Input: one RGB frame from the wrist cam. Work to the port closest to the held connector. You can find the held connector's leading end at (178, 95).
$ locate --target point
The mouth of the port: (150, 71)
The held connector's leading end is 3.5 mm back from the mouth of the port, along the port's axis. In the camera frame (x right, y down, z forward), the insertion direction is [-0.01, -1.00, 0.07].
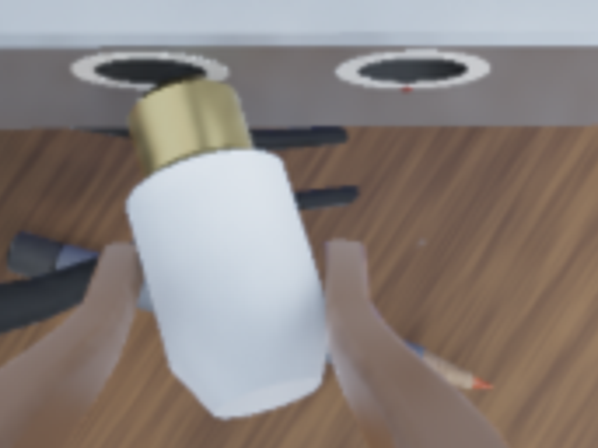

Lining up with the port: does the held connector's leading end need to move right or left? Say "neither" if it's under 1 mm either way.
left

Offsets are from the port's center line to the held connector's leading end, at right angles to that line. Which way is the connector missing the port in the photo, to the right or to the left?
It's missing it to the right.

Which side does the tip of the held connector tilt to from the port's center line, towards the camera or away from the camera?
away

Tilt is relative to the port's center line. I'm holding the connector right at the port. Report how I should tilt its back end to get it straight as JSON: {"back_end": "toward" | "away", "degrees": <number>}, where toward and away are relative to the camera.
{"back_end": "away", "degrees": 16.2}

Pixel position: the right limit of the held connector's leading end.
(216, 88)

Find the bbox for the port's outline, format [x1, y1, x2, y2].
[92, 57, 207, 84]

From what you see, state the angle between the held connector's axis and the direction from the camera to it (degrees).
62.8 degrees

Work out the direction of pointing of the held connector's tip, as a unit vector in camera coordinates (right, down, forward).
[-0.30, -0.91, 0.28]

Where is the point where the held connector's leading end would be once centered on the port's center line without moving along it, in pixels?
(150, 97)

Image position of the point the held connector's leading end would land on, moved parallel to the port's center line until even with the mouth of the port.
(178, 70)
